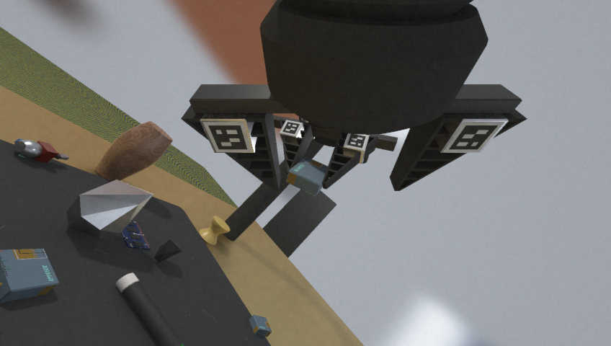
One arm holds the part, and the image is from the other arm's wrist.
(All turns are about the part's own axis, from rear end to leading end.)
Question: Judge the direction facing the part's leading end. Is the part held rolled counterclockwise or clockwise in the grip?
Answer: clockwise
